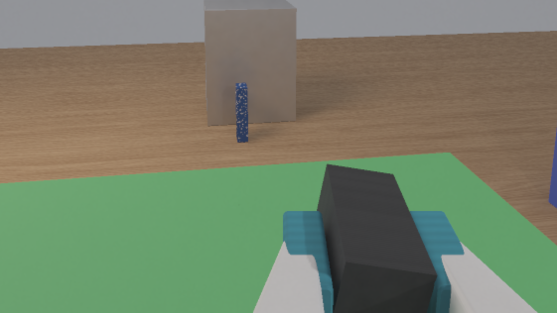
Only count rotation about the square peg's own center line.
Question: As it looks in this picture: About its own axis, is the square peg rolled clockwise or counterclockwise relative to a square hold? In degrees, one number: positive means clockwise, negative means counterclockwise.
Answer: 9.7

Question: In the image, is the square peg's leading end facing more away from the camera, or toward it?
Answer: Away

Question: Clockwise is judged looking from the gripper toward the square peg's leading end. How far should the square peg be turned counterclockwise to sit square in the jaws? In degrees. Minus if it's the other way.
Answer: 9.7
